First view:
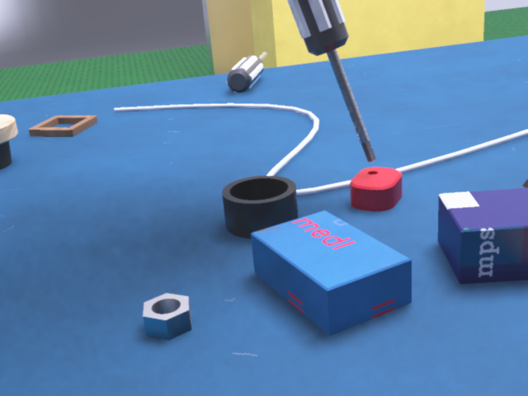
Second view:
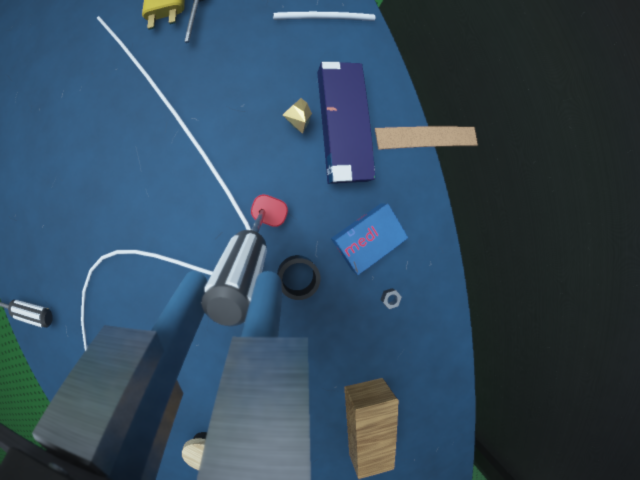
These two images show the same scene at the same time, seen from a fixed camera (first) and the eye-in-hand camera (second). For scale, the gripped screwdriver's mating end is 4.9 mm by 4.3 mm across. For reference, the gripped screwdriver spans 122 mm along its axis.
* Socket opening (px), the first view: [372, 172]
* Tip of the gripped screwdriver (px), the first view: [372, 160]
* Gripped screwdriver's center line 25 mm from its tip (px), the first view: [354, 113]
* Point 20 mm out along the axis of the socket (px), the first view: [371, 134]
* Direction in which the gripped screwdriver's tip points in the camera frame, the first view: [0.38, 0.90, 0.22]
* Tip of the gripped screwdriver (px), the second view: [262, 212]
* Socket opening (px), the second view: [262, 212]
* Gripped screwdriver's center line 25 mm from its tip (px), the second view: [257, 224]
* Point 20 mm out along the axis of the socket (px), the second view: [261, 212]
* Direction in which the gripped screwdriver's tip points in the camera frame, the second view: [-0.02, -0.41, 0.91]
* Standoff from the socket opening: 7 mm
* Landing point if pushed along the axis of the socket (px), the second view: [262, 212]
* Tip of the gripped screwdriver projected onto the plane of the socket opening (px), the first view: [372, 173]
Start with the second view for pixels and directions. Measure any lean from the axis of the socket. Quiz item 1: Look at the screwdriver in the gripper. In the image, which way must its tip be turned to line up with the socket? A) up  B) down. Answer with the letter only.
B
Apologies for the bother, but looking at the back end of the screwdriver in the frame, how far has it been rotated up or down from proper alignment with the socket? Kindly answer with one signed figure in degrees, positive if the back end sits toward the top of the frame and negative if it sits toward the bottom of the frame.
-18.2°
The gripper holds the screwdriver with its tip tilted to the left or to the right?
The tip is tilted to the right.
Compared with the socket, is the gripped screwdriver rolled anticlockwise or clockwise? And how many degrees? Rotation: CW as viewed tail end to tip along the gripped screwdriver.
Can't tell exactly from this view: somewhere between 6.0 degrees clockwise and 32.0 degrees anticlockwise. I'd look again from closer, or from another side.
